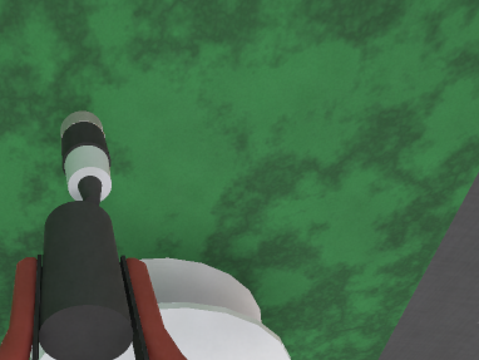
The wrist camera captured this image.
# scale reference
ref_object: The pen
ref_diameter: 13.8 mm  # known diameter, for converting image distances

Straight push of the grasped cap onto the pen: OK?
No. Move the grasped cap 4 mm right and 1 mm towards the camera. Then push it straight on.
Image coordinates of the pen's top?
(92, 202)
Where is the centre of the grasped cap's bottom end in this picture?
(78, 228)
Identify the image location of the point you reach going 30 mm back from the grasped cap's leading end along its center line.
(85, 329)
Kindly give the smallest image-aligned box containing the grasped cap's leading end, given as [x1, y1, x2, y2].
[44, 200, 111, 254]
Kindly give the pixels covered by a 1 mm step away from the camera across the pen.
3.1
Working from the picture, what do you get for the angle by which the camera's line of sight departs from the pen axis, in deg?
34°
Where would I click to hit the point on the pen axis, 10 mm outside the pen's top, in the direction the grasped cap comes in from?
(95, 224)
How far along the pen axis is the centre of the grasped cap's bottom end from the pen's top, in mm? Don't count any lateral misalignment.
9 mm
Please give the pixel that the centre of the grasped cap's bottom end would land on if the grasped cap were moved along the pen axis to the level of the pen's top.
(76, 208)
